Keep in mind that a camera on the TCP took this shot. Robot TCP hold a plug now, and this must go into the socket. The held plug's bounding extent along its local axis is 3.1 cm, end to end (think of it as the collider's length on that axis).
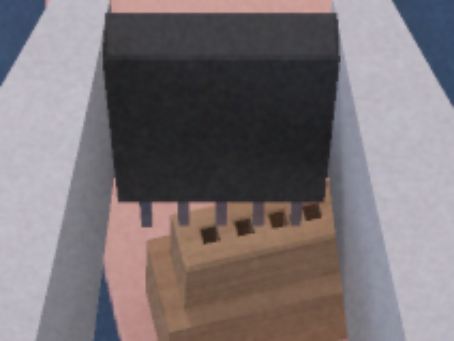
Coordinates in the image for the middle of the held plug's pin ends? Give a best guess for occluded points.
(221, 221)
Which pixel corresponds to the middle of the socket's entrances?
(278, 218)
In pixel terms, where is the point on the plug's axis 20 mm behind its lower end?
(221, 109)
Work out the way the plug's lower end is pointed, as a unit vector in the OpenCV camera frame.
[-0.02, 0.64, 0.77]
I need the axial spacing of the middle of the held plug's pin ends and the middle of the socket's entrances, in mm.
5.8
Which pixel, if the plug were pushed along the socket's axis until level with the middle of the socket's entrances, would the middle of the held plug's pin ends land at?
(218, 250)
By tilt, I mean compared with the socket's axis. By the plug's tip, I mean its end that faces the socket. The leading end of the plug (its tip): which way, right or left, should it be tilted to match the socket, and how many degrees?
Left, 2°
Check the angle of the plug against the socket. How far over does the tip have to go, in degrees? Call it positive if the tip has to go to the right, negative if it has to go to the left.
-2°
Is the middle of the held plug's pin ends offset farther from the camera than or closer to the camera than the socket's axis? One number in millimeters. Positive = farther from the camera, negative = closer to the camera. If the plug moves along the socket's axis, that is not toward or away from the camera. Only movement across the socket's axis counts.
-4.2
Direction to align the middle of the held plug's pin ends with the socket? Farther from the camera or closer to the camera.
Farther
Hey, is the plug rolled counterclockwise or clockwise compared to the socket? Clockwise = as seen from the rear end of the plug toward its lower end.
Clockwise
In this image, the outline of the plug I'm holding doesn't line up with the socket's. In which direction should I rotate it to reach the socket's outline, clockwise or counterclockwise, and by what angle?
Counterclockwise, 15°.
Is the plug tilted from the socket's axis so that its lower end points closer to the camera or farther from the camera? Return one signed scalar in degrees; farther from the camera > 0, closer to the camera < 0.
+1
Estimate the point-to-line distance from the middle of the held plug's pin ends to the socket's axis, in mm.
6.9
